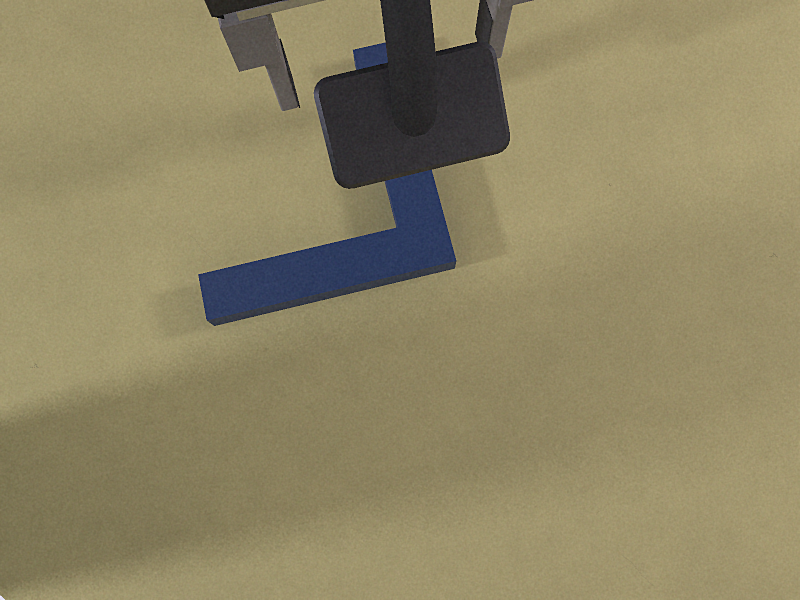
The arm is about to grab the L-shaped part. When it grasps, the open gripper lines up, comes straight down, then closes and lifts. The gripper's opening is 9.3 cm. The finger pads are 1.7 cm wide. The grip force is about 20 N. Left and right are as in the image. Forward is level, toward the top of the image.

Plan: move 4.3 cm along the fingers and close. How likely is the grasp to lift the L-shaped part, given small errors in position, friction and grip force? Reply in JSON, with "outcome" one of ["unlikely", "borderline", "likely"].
{"outcome": "likely"}
